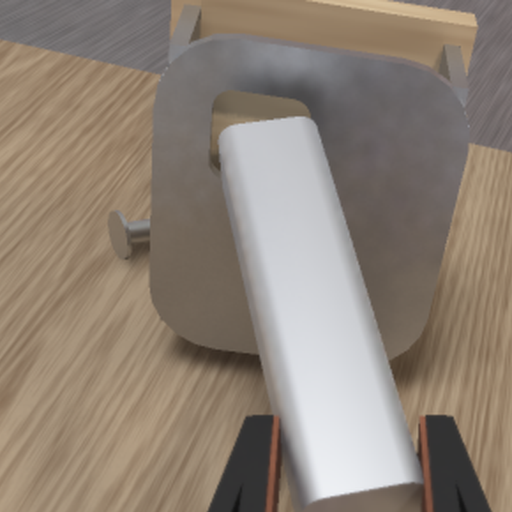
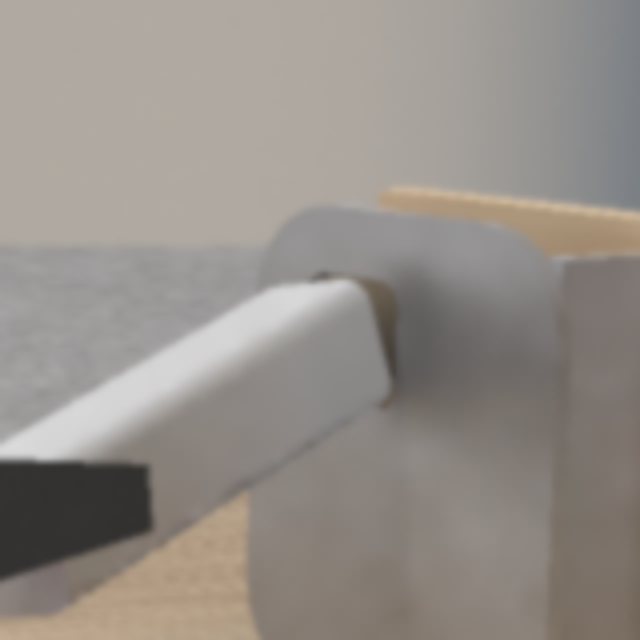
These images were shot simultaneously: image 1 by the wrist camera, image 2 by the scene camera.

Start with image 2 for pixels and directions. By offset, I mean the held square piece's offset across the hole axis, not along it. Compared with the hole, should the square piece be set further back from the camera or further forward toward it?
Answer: Further back
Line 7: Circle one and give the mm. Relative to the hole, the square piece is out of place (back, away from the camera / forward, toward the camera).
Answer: Forward, toward the camera, 2.1 mm
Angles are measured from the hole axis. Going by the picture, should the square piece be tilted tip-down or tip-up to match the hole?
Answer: tip-down
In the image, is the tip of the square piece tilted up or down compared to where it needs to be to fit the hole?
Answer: up
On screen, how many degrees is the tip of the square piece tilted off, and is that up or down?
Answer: 16°, up
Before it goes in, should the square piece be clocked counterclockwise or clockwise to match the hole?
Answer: clockwise
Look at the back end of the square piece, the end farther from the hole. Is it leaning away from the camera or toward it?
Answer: Toward it
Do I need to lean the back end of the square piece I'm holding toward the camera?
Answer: No.
